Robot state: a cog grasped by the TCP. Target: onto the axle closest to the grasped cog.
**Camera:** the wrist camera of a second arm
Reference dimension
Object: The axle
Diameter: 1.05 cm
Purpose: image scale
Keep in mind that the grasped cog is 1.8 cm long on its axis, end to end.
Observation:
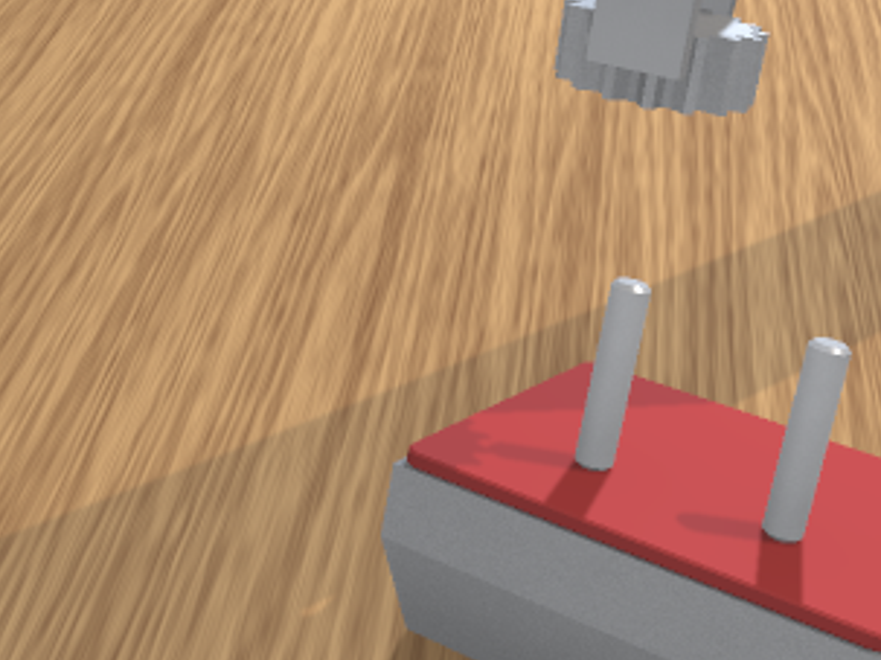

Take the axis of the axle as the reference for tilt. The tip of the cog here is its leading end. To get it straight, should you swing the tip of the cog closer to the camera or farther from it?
closer
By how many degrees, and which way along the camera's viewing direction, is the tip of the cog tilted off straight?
8° away from the camera
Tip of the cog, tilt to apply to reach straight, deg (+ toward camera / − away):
8°
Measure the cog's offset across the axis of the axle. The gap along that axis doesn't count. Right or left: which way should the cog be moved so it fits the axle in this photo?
right
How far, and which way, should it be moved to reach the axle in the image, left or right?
5 mm right
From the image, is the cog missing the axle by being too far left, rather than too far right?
Yes
